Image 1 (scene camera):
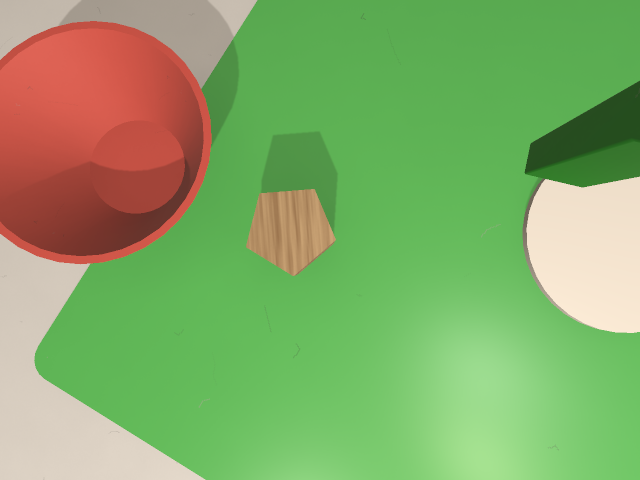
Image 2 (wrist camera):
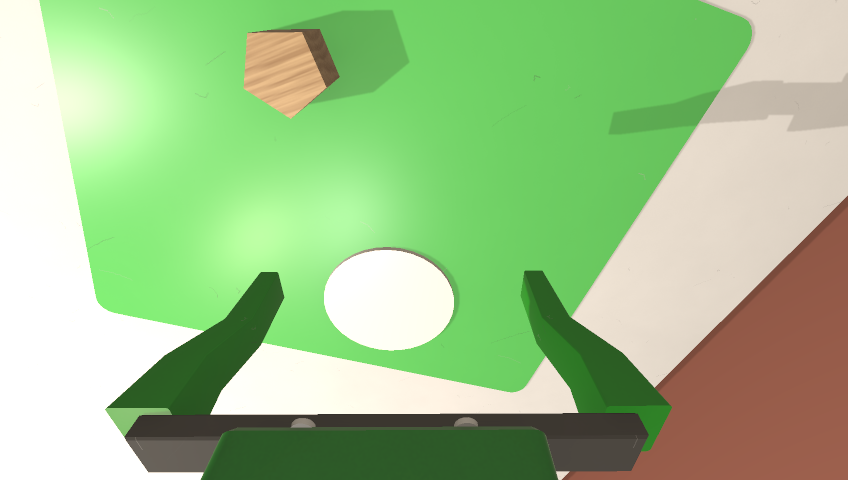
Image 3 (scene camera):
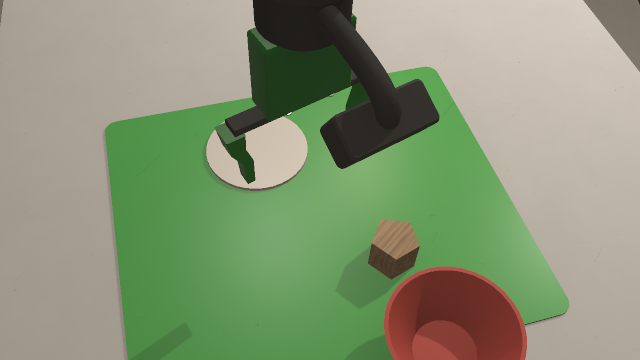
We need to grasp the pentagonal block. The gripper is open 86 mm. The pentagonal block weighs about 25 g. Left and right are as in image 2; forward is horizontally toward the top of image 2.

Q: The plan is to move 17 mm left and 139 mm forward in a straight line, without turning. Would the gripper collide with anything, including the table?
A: No
